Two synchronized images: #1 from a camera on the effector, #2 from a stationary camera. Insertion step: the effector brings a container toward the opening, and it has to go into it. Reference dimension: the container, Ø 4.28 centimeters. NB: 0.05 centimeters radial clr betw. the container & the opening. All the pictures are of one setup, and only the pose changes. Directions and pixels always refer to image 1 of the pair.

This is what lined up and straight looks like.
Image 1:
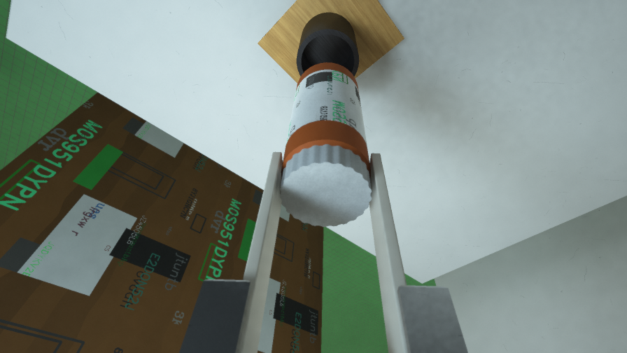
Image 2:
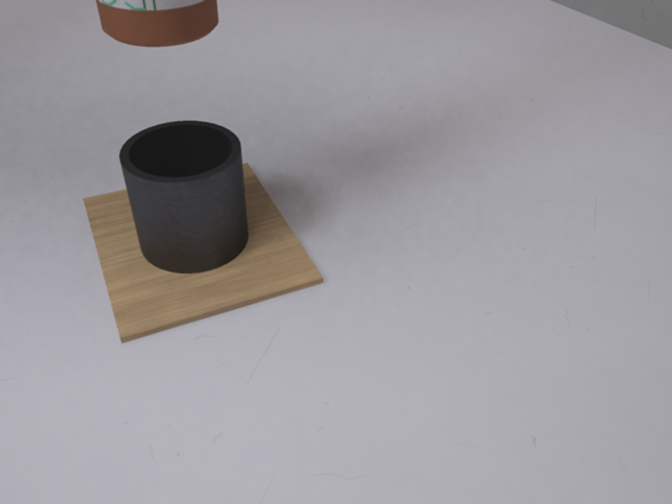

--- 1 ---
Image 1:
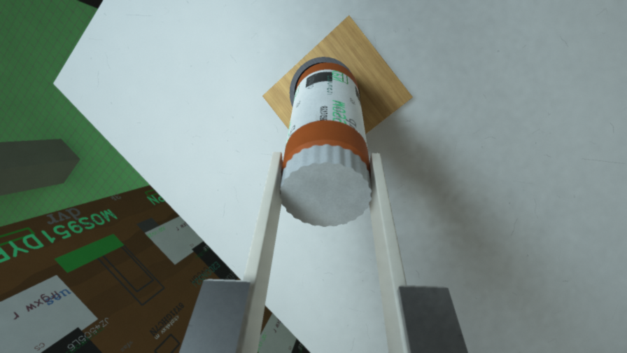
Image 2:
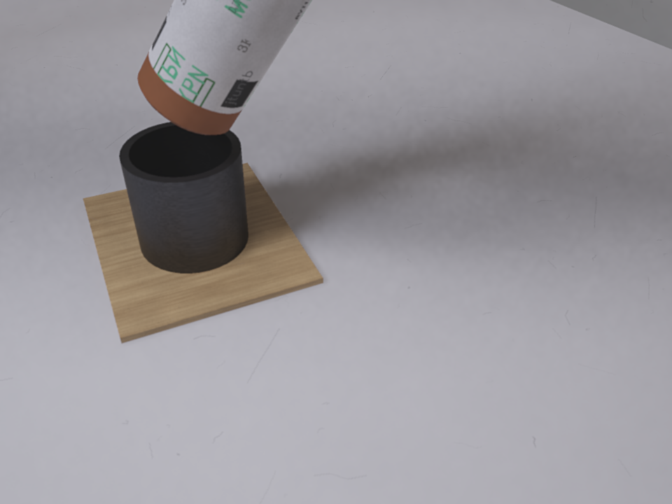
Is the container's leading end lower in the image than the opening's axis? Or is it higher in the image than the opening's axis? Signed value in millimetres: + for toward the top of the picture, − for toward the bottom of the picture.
-1.4

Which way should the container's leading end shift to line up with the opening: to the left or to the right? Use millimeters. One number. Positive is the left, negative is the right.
6.9
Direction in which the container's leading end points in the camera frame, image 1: [0.04, -0.67, 0.74]

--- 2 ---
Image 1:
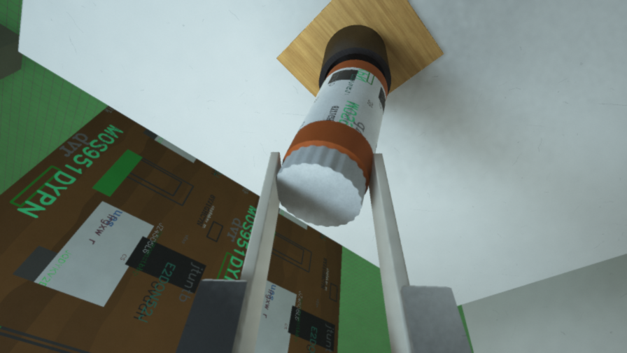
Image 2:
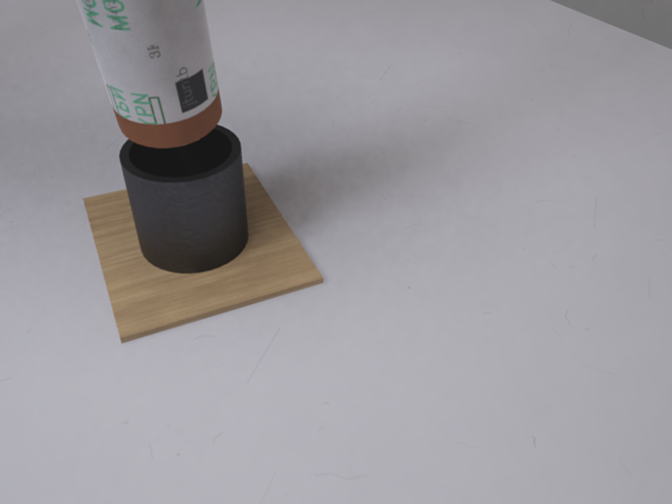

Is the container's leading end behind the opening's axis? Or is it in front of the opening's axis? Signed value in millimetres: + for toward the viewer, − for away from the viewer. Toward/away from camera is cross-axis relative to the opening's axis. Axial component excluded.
2.7

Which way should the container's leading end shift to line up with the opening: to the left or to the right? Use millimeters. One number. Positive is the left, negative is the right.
1.0
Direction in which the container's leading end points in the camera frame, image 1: [0.27, -0.67, 0.69]

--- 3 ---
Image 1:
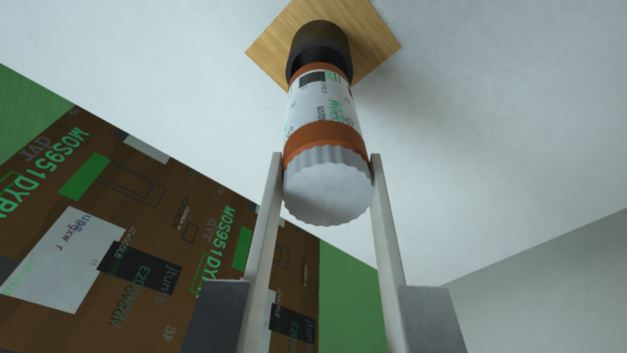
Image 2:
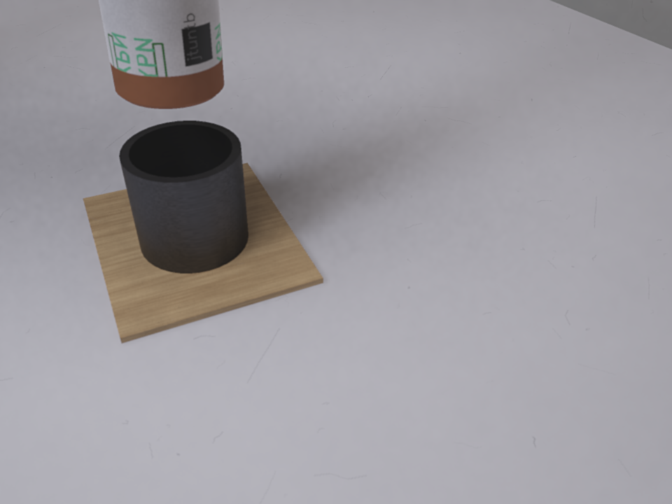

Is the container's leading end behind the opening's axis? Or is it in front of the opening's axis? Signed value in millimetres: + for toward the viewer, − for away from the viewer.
0.3

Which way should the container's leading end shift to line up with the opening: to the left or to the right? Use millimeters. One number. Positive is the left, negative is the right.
0.0
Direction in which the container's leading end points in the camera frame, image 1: [-0.03, -0.67, 0.74]
